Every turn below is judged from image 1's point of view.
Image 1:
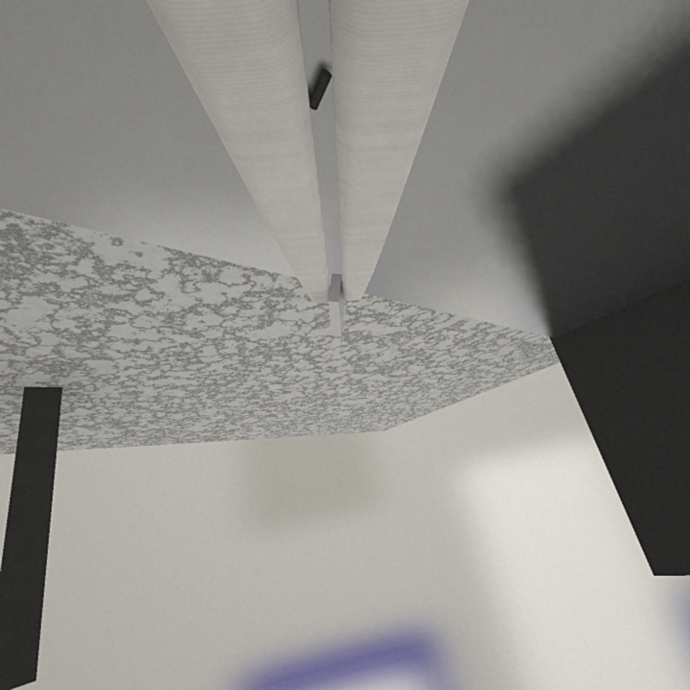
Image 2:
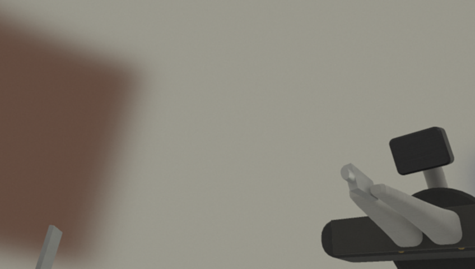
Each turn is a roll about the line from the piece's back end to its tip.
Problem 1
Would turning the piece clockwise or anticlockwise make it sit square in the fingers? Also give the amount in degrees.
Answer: anticlockwise, 10 degrees

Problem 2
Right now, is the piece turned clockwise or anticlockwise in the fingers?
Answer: clockwise
